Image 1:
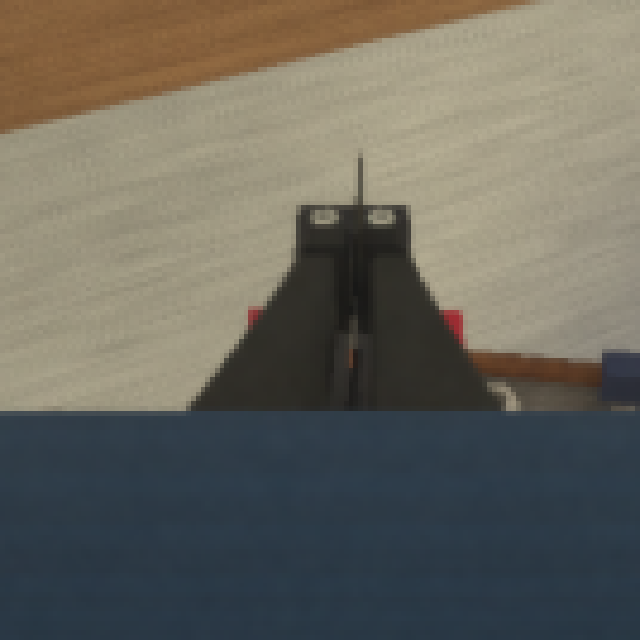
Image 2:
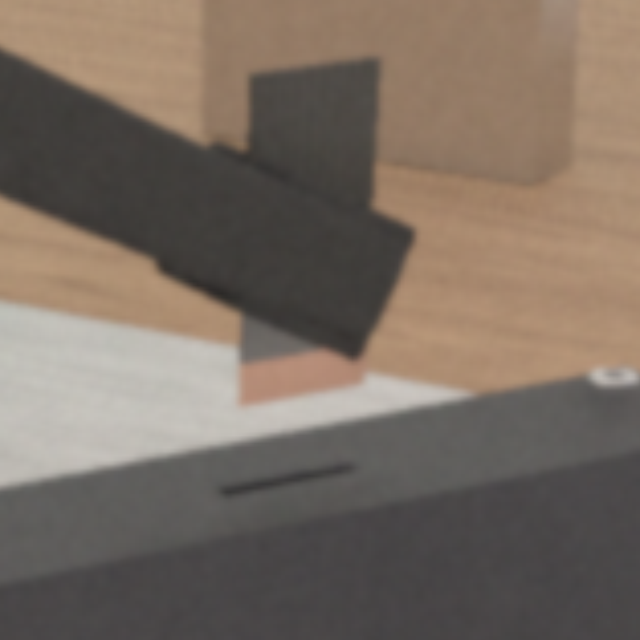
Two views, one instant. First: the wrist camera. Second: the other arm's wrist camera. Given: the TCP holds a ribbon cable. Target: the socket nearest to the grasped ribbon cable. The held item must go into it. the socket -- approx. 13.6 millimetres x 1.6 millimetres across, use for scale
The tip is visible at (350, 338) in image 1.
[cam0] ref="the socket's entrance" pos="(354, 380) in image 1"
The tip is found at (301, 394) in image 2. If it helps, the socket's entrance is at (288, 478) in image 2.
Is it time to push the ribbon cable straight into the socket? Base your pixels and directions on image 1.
No. Tilt the ribbon cable's upper end 3 deg left, pivoting on its tip. Move the ribbon cable 1 mm right and 2 mm toward the camera. Then guide it straight in.
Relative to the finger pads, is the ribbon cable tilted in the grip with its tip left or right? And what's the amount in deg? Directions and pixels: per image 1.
3 deg left
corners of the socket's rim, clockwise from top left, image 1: (350, 349), (360, 349), (359, 412), (349, 412)
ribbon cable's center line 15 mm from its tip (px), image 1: (355, 262)
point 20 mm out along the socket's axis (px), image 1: (353, 283)
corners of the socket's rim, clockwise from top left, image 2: (218, 489), (348, 463), (357, 468), (227, 494)
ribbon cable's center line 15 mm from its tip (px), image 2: (308, 233)
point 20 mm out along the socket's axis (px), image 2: (291, 262)
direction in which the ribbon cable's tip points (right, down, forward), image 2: [-0.03, 0.90, 0.44]
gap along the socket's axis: 8 mm
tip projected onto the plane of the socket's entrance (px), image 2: (300, 473)
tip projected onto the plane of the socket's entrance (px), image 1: (351, 372)
